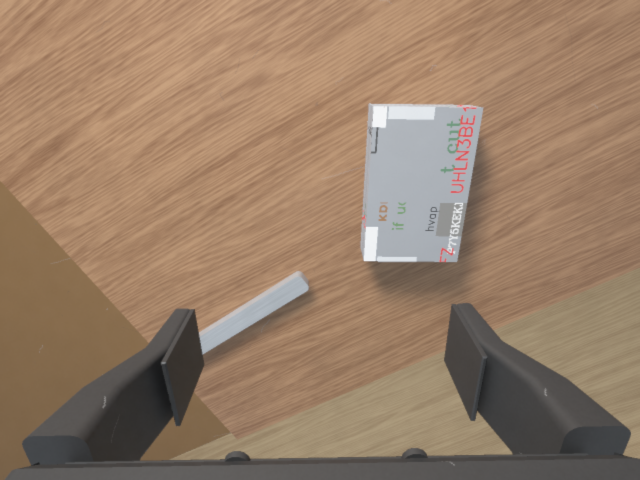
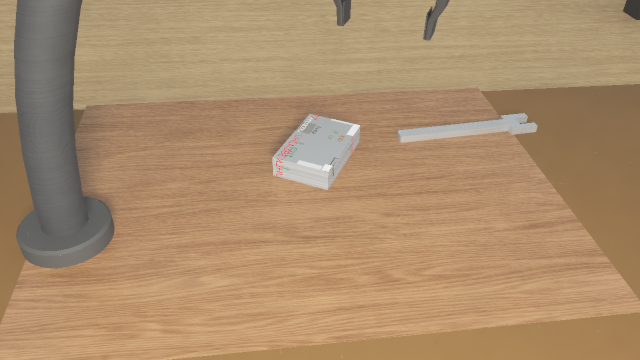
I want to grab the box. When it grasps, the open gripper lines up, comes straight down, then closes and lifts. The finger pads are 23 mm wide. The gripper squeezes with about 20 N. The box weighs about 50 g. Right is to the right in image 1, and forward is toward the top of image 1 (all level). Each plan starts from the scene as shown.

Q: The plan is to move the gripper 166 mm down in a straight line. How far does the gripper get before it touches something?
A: About 151 mm

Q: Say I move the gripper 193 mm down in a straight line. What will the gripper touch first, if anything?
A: The box

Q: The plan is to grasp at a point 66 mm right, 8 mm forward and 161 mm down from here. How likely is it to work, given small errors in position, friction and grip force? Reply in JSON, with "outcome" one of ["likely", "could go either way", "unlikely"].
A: {"outcome": "likely"}

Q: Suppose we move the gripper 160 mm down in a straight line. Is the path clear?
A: No.

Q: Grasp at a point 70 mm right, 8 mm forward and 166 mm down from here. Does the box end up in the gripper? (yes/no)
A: yes

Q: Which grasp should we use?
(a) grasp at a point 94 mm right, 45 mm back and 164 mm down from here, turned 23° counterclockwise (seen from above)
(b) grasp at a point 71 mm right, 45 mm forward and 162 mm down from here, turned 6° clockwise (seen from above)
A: (b)

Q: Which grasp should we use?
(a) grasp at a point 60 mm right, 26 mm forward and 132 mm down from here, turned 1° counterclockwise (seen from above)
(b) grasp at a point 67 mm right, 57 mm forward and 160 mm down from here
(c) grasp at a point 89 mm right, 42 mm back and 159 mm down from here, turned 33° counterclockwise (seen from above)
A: (b)
